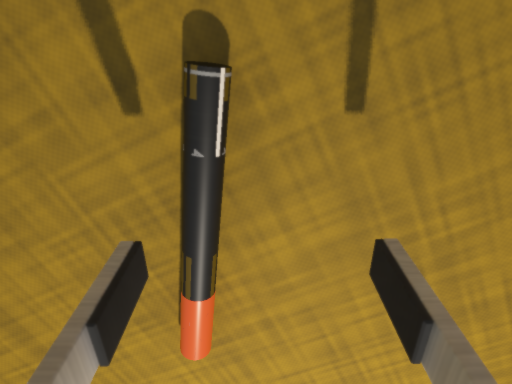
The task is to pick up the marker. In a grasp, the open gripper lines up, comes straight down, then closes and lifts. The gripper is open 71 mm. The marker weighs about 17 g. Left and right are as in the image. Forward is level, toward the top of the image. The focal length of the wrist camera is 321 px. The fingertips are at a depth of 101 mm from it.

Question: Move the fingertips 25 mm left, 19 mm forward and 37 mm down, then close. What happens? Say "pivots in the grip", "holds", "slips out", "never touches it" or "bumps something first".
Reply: holds

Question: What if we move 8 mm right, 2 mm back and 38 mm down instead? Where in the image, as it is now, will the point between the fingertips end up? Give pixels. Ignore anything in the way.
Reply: (277, 205)

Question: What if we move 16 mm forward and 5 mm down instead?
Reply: (258, 205)

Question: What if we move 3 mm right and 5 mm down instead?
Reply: (266, 248)

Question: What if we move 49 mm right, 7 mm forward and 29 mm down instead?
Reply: (385, 197)
